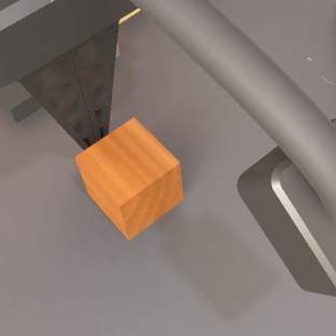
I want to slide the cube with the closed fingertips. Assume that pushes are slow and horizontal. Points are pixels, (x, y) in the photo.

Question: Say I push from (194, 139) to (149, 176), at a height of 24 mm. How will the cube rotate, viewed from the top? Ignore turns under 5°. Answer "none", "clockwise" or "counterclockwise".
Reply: clockwise
